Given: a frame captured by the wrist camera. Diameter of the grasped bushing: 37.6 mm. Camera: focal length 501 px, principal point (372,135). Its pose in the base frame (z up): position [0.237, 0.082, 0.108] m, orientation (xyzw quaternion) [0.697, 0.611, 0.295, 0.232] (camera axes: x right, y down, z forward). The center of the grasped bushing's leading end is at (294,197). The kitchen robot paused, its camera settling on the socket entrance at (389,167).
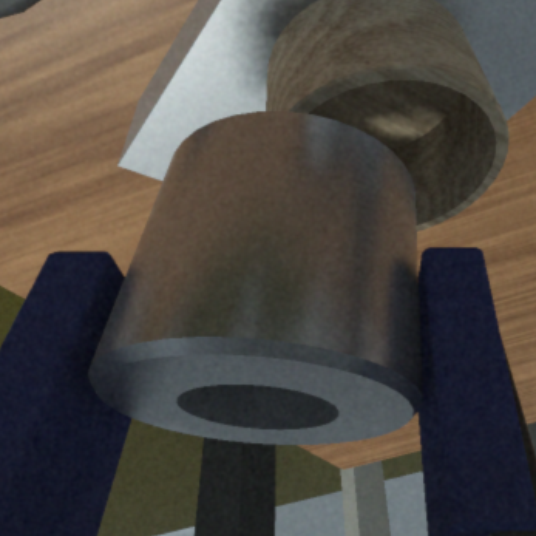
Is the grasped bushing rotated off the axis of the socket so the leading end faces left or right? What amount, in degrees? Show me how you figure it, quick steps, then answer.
Leading end at (294,197)
20 mm back along its center line: (273,324)
If it were straight, that would be at (296,319)
The difference has a component of 25.3 px left
At about 7.93 px/mm, that's 25.3 / 7.93 = 3.2 mm
Its back end leans asin(3.2 / 20) = 9° that way, so its leading end points right
Answer: 9 degrees right

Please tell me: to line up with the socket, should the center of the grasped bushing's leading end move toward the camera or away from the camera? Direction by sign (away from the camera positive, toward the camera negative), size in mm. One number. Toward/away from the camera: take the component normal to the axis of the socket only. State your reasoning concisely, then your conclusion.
Leading end at (294,197), socket at (389,167)
Gap along the axis ≈ 8.0 mm
Pushed straight in, it lands at (293,160)
Its miss has a component of 18.4 px toward the camera
Scale that way ≈ 4.0 px/mm
Offset = 18.4 / 4.0 = 4.6 mm
Answer: 4.6

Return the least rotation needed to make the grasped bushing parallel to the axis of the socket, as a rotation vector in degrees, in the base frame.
[-9, -3, 0]

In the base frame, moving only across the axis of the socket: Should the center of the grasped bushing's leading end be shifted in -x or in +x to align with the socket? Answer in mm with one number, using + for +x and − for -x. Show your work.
Move right ≈ 16.1 mm, along [0.04, 1.00, 0.00]
Move away from the camera ≈ 4.6 mm, along [1.00, -0.04, 0.00]
x: 16.1 × 0.04 + 4.6 × 1.0 = 5.2 mm
Answer: 5.2

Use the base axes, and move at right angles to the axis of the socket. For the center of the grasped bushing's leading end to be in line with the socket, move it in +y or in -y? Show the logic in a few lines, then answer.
Move right ≈ 16.1 mm, along [0.04, 1.00, 0.00]
Move away from the camera ≈ 4.6 mm, along [1.00, -0.04, 0.00]
y: 16.1 × 1.0 + 4.6 × -0.04 = 15.9 mm
Answer: +y

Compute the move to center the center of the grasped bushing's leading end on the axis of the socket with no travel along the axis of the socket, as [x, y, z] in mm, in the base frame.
[5.2, 15.9, 0.0]

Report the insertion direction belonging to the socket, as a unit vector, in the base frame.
[0.00, 0.00, -1.00]

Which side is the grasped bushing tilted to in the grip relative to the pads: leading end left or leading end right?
right

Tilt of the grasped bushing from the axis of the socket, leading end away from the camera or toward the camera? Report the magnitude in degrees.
3 degrees toward

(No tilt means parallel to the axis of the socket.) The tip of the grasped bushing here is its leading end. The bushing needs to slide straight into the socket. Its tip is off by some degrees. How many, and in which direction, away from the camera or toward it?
3 degrees, toward the camera.
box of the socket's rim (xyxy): [279, 80, 495, 232]
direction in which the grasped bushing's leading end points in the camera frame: [0.03, -0.73, 0.68]
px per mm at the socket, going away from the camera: 3.9
